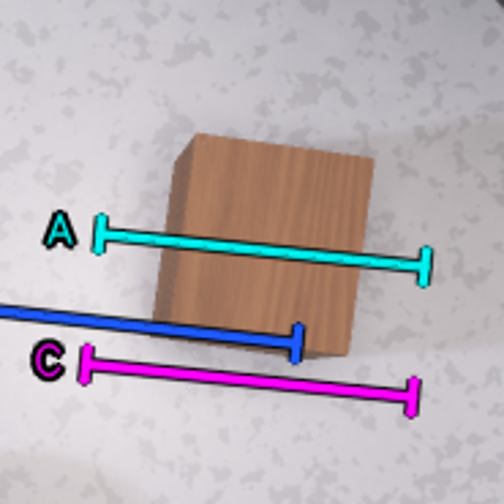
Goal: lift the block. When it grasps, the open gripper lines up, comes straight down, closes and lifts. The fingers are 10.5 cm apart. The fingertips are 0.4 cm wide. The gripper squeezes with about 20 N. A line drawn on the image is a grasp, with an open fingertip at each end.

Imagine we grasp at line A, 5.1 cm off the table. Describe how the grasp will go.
It's held firmly, and lifts cleanly.
